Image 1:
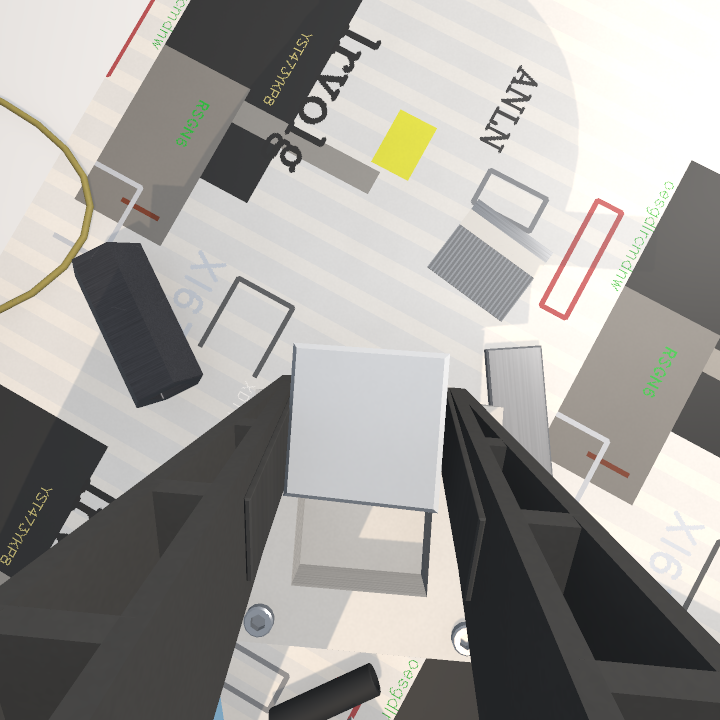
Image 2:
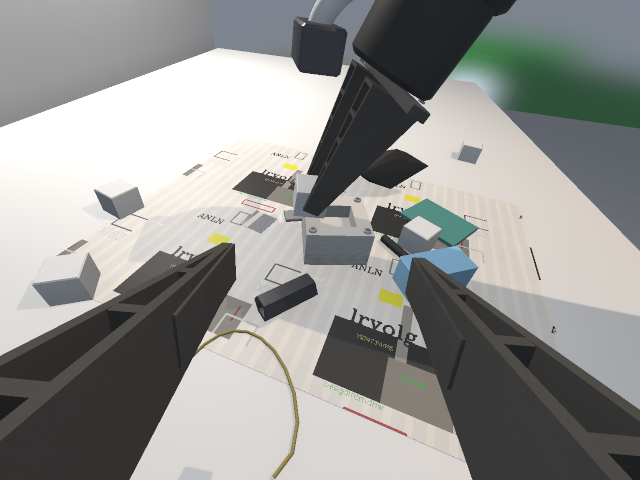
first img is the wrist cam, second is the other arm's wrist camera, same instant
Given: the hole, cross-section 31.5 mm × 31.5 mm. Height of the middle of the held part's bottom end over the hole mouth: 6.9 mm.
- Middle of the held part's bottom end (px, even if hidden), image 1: (378, 409)
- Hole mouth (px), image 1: (363, 522)
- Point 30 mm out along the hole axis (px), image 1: (360, 571)
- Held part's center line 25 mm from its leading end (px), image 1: (364, 426)
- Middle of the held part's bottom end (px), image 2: (308, 207)
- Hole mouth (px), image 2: (336, 215)
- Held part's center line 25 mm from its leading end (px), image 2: (312, 184)
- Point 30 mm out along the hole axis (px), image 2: (341, 187)
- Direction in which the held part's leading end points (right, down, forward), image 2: [-0.17, 0.68, 0.71]
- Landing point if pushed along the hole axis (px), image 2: (307, 213)
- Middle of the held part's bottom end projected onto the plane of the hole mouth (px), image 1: (377, 408)
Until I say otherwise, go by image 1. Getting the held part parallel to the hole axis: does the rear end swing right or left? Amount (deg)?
Right, 6°
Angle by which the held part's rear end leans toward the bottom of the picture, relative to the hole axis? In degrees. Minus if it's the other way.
4
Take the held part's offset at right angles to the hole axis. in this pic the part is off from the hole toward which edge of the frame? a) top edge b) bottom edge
a
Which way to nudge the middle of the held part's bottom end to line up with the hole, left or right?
Left
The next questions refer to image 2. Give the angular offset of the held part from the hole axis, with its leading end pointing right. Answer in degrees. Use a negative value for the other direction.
-5
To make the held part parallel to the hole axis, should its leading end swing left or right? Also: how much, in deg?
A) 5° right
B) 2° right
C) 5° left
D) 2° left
A
